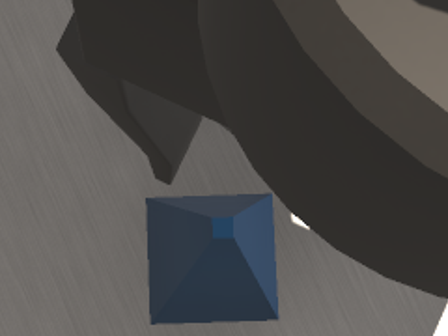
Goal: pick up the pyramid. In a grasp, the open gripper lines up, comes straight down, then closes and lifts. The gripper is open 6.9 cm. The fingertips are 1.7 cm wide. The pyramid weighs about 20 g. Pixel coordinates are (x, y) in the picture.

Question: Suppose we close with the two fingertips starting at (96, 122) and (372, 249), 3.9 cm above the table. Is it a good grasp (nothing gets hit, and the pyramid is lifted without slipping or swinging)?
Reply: No
